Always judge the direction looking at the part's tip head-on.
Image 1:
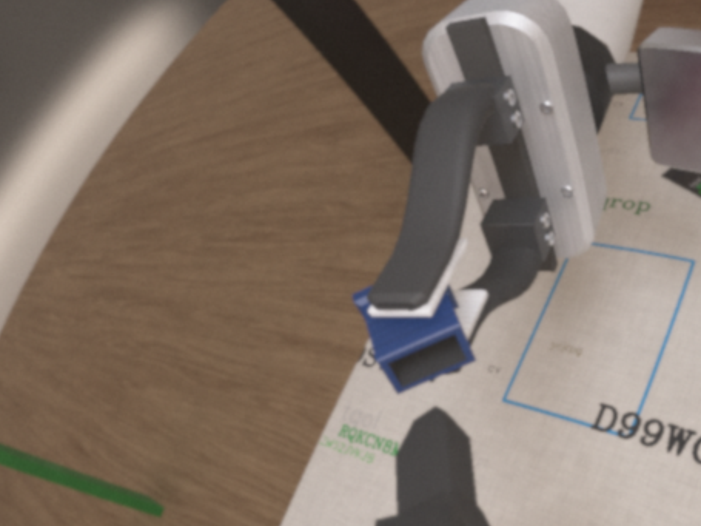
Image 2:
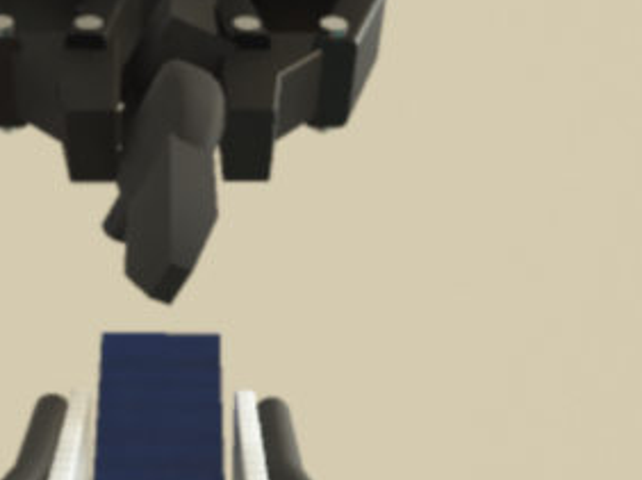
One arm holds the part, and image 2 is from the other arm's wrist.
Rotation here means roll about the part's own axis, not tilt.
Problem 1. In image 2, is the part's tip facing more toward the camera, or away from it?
toward
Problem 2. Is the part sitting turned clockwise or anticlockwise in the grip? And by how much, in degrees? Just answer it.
26 degrees clockwise
